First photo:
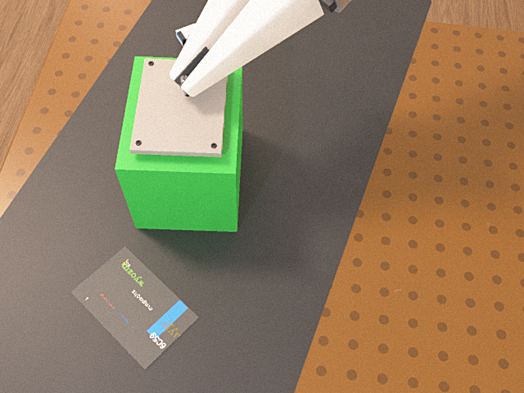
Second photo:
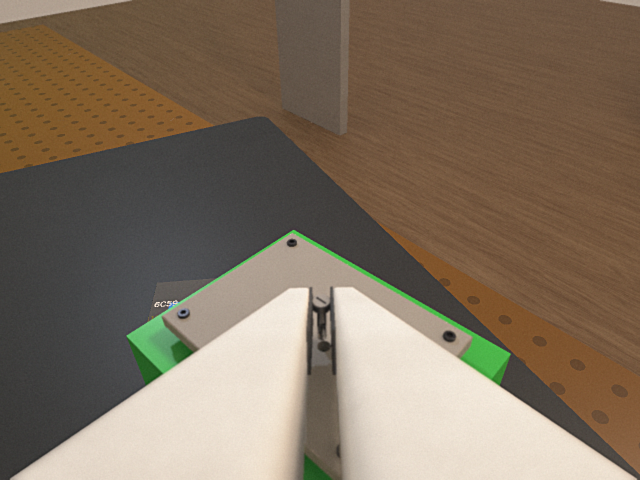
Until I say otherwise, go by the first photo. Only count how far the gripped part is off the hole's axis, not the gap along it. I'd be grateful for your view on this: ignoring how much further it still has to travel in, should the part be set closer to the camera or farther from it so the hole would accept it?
farther
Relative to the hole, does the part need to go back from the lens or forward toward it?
Back from the lens, 1.3 mm.
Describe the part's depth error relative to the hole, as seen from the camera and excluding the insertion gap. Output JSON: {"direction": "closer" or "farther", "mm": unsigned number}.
{"direction": "closer", "mm": 1.3}
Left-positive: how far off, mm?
1.1 mm
